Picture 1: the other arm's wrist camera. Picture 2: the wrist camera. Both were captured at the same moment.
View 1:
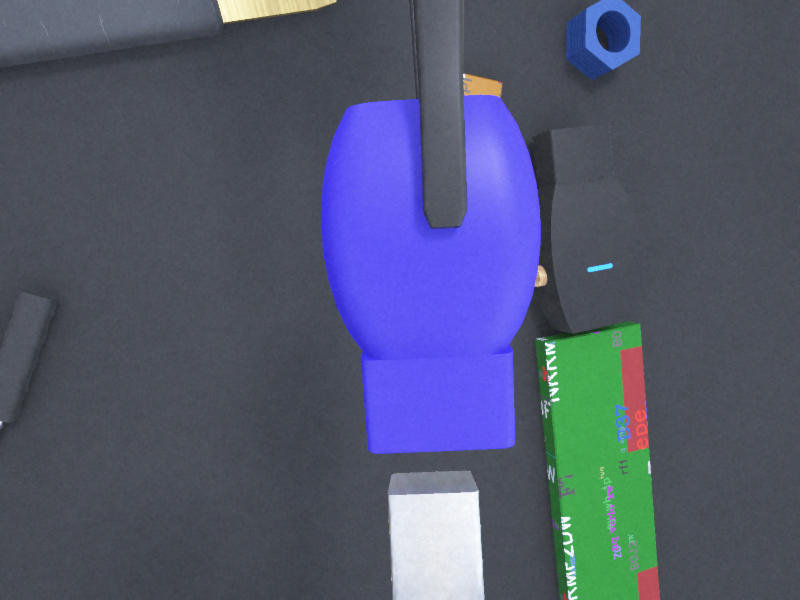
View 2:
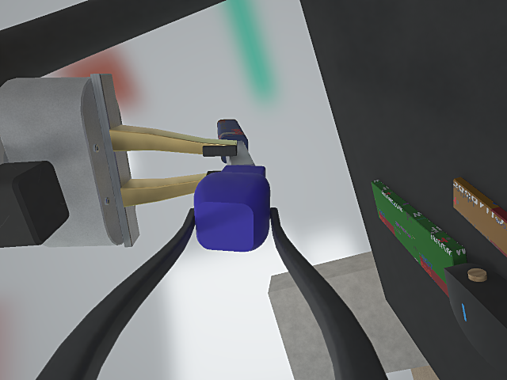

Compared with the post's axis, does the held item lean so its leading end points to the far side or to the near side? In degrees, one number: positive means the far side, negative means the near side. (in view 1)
+15.6
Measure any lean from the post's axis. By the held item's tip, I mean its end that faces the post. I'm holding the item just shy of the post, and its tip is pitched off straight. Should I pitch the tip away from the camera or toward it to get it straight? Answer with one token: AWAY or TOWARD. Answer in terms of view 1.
TOWARD
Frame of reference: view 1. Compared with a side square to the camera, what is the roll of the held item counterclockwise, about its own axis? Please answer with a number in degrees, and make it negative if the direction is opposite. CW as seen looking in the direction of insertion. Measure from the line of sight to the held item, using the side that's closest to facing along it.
+1.0
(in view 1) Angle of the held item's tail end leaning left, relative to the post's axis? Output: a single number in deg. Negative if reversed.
+0.2
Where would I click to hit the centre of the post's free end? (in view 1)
(431, 482)
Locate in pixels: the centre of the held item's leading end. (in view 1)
(438, 421)
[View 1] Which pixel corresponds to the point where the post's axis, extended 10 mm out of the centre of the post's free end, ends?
(428, 423)
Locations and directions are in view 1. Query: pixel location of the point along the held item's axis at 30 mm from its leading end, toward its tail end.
(429, 249)
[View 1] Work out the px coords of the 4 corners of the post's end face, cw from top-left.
(391, 473), (470, 470), (479, 492), (387, 495)
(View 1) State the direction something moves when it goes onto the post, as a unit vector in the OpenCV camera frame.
[0.05, 1.00, -0.09]
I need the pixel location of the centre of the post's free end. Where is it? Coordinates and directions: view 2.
(243, 176)
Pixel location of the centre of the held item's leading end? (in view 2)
(245, 184)
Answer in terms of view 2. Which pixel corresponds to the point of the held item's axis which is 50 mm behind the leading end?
(225, 225)
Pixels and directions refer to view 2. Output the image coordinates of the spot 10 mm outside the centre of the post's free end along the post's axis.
(245, 181)
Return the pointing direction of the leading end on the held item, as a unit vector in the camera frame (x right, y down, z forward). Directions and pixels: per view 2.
[0.13, -0.35, 0.93]
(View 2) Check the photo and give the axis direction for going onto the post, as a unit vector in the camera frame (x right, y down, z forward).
[-0.14, -0.36, 0.92]
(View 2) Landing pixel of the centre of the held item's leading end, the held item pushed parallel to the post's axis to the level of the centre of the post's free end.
(243, 179)
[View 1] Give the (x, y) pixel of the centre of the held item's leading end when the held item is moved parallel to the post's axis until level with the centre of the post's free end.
(441, 481)
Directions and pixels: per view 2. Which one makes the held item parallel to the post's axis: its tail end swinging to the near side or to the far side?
Far side
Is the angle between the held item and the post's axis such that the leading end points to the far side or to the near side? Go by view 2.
Far side
